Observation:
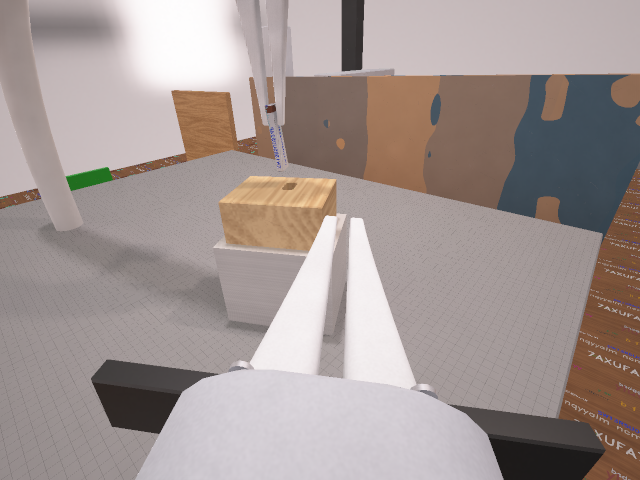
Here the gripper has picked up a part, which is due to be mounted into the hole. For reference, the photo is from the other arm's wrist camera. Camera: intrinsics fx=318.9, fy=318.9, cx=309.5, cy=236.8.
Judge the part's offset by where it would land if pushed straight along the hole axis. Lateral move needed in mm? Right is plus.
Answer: 4.6 mm
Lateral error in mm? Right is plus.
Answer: -4.6 mm
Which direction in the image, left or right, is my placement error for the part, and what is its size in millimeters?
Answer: Left, 4.6 mm
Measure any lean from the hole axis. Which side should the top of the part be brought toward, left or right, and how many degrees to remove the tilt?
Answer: Right, 6°
